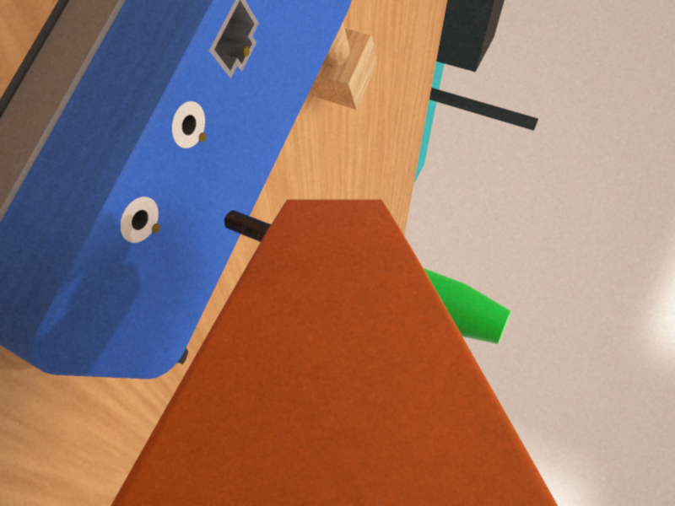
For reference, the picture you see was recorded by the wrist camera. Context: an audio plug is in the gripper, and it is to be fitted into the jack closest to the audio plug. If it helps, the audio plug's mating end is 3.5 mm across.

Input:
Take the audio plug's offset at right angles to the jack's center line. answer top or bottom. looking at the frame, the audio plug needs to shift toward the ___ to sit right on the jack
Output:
bottom
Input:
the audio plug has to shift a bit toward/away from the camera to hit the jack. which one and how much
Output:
away, 2.6 mm
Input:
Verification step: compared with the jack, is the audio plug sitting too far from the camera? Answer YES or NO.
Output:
NO
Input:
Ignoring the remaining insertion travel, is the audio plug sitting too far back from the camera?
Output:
No.
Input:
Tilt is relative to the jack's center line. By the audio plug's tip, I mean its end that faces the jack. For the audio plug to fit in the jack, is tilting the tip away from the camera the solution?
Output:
No
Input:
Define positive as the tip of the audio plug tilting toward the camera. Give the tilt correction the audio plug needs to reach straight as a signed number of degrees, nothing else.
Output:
2.3
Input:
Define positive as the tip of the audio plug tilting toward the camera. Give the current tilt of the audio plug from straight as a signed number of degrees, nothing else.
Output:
-2.3
